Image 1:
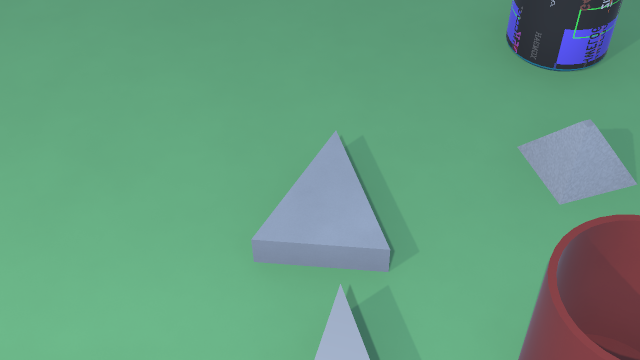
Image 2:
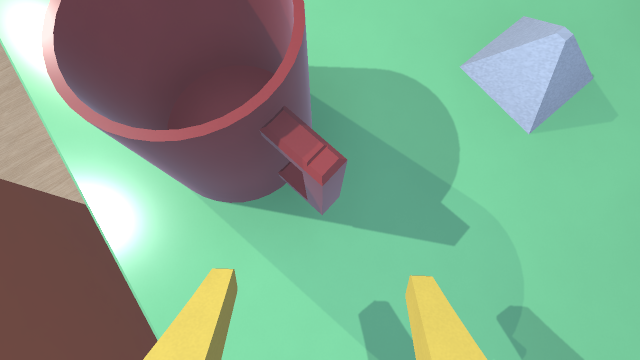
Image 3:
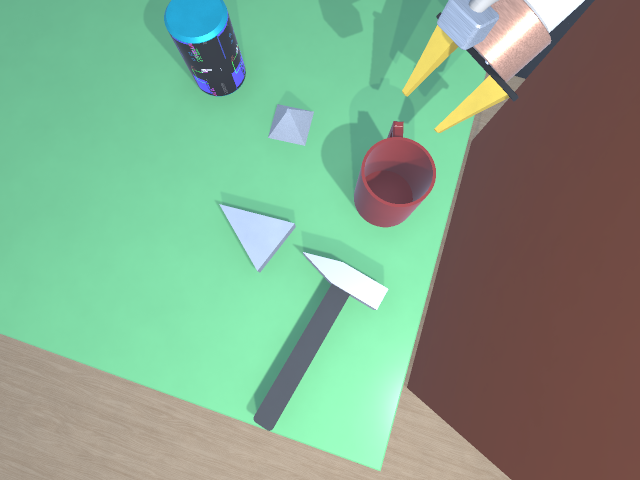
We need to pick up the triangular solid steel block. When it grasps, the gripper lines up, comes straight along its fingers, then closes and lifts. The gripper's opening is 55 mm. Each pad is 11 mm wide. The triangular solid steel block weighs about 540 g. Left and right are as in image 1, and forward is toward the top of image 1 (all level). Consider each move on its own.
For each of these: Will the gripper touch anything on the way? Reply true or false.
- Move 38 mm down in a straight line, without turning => false
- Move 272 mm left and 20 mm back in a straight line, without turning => true
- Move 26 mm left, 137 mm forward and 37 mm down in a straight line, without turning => false
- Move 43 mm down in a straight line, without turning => false
